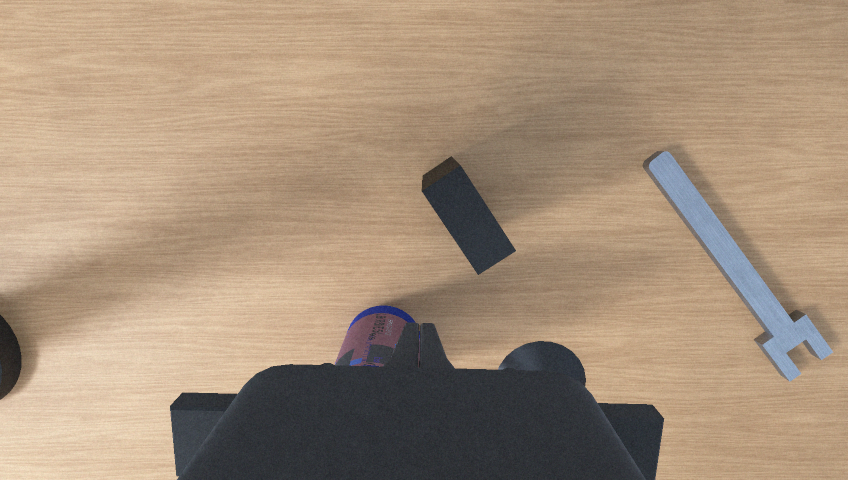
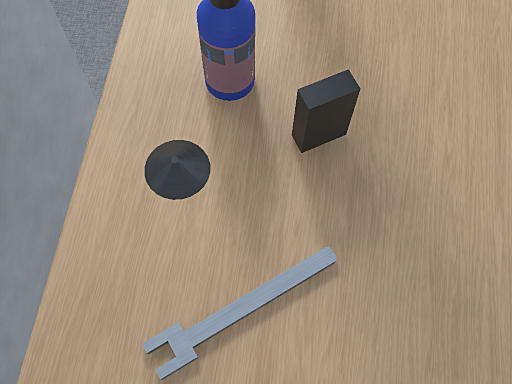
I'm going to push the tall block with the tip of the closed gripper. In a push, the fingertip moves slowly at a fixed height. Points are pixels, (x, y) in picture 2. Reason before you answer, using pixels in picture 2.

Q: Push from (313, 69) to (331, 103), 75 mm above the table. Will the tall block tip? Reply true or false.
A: Center of mass: (323, 113)
The push is 75 mm up, and the edge of the base is 11 mm past the center of mass.
Tipping takes table friction over about 0.1, and most tables have more.
Answer: true
